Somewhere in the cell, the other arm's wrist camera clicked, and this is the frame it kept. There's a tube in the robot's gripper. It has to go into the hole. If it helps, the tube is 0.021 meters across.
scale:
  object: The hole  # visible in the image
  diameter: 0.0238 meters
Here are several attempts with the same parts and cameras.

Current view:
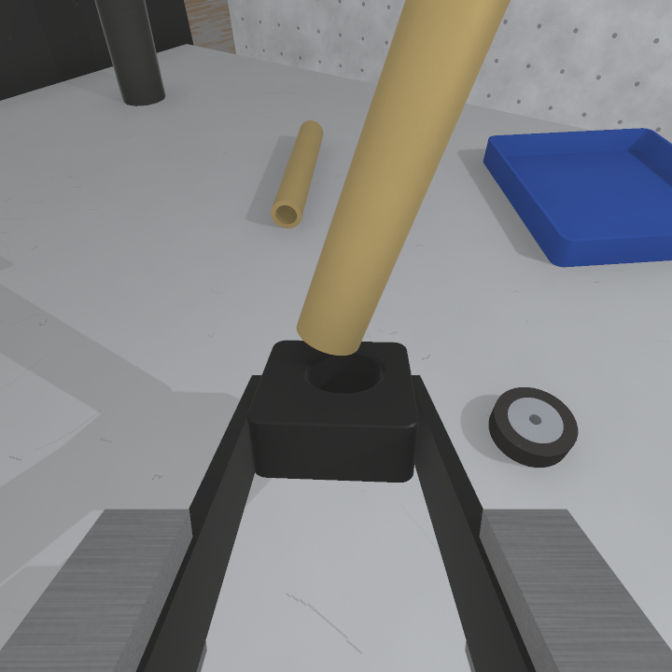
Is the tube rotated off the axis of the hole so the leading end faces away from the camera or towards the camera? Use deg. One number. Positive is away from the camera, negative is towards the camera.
4
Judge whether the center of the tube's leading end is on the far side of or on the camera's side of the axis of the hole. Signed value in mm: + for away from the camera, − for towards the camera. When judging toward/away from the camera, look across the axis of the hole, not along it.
8.9
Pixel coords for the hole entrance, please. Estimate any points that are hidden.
(343, 369)

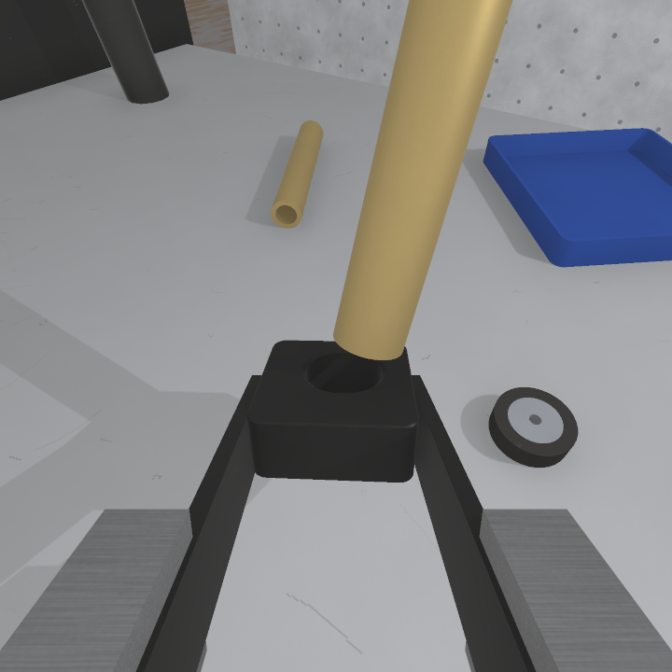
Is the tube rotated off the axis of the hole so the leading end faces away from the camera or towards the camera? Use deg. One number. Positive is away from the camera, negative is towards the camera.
-2
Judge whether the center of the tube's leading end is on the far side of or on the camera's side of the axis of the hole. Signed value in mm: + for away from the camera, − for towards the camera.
-1.3
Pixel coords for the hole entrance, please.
(343, 369)
